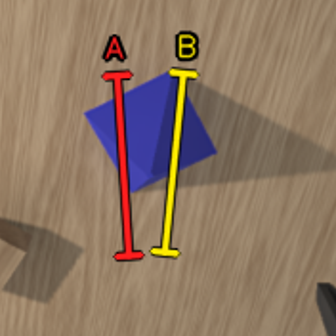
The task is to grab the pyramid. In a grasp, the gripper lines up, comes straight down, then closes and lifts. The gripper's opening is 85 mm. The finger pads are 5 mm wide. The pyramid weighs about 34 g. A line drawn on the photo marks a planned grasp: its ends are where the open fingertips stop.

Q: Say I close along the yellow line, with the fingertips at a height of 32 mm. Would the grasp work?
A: No
